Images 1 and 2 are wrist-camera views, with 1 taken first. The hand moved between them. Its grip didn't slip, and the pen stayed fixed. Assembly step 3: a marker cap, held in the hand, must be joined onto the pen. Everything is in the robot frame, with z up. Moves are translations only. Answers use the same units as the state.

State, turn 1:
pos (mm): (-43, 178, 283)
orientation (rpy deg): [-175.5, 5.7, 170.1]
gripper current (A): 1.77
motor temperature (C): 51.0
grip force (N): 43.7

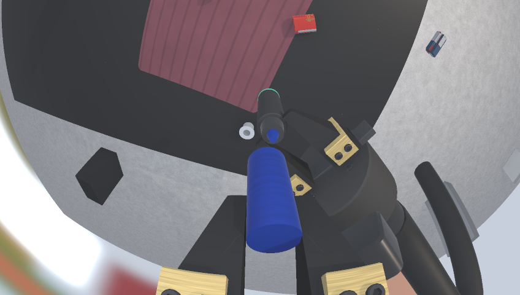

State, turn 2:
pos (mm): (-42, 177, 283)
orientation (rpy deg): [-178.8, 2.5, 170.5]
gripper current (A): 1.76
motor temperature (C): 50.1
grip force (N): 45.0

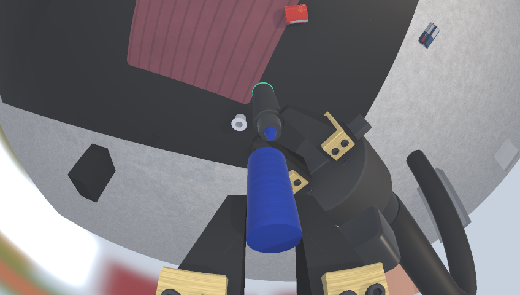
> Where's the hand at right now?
(-42, 177, 283)

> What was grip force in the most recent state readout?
45.0 N
